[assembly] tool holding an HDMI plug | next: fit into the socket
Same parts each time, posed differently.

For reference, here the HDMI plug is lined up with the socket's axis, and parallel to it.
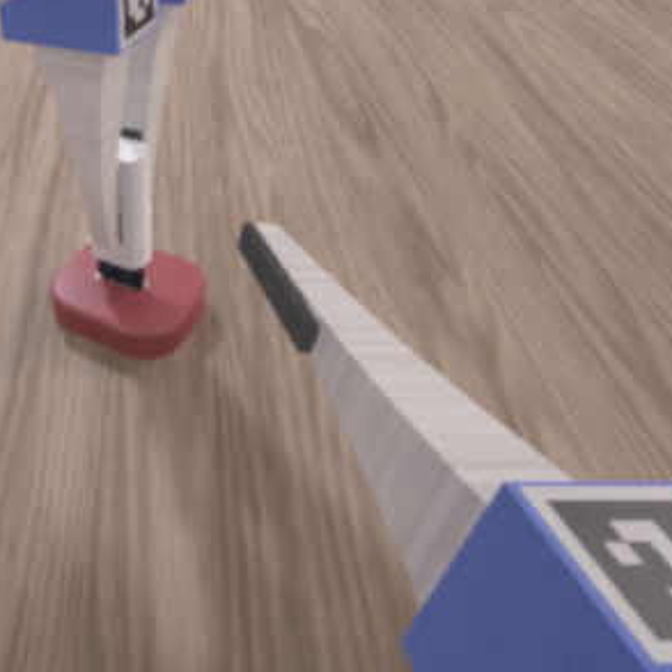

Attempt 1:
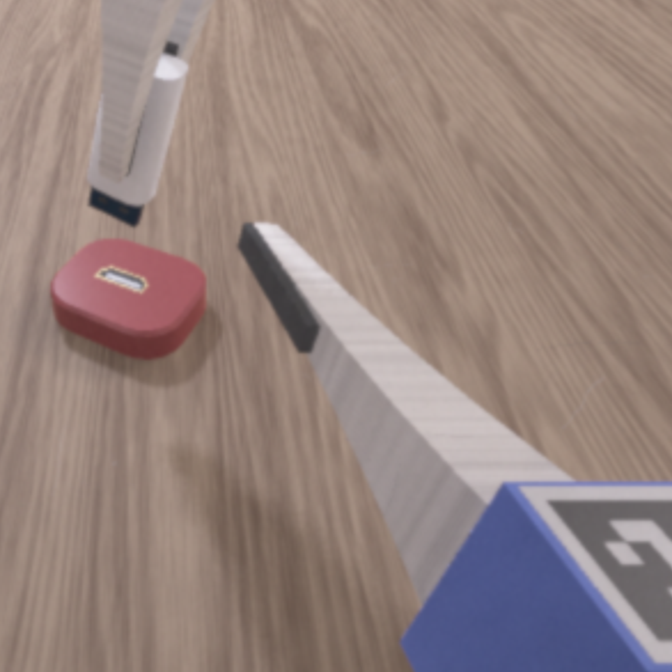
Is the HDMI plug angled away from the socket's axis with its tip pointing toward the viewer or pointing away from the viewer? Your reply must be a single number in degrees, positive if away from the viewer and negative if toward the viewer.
6
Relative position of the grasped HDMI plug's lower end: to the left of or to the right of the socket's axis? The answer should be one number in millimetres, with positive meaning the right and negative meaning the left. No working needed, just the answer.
-1.1
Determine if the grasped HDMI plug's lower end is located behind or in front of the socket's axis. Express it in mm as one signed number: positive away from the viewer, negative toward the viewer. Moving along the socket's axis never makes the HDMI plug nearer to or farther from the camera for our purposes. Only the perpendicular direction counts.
-8.9
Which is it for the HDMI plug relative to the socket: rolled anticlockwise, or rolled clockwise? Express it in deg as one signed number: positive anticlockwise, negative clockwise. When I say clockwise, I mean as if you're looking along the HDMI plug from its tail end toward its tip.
1

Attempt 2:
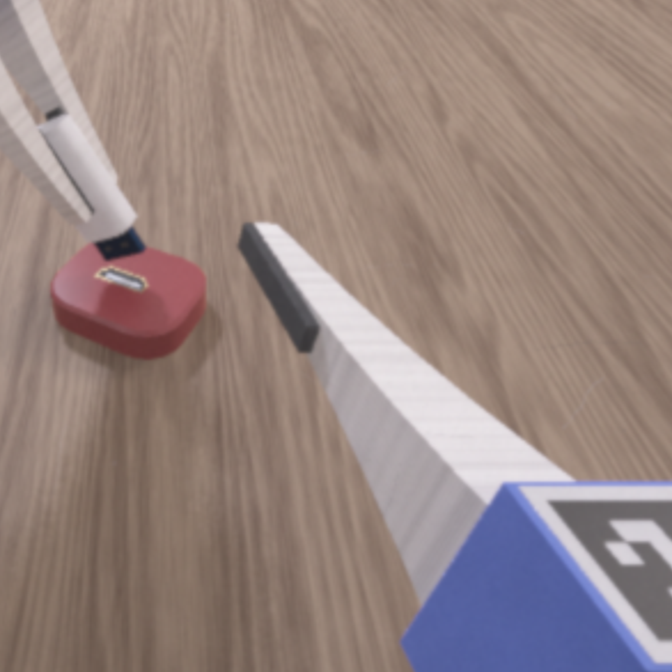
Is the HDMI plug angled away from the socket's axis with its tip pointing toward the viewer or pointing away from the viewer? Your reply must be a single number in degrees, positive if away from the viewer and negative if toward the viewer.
-13
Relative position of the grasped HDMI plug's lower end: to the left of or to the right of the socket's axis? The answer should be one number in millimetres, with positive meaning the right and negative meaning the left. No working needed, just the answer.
1.7
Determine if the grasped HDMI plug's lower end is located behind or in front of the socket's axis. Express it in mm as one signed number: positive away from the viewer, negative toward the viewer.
2.5
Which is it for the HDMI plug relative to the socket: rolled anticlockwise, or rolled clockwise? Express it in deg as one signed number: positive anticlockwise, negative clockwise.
6

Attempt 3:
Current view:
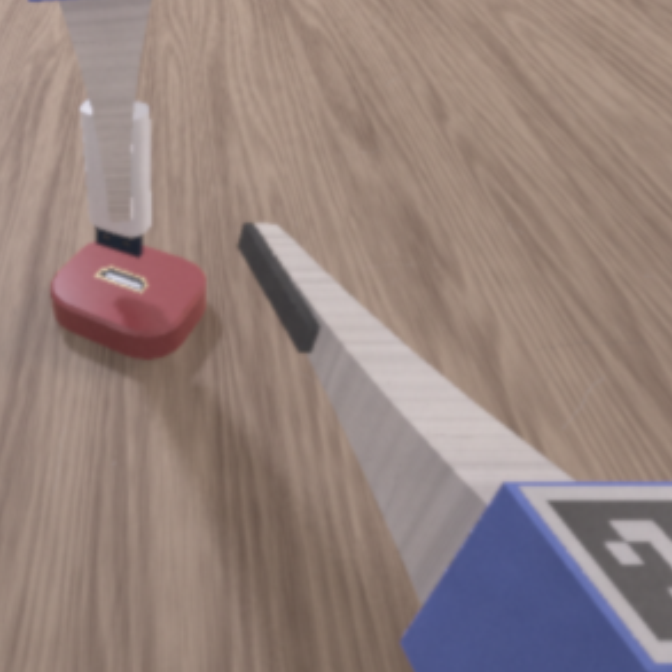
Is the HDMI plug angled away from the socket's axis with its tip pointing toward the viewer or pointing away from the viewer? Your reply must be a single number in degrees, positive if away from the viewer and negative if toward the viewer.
0
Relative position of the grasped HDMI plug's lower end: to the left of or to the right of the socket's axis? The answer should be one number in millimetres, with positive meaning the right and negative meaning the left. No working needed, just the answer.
0.0
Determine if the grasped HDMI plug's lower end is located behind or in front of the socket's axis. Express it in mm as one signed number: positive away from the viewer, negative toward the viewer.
0.2
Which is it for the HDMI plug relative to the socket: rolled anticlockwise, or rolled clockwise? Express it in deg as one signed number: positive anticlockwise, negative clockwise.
0
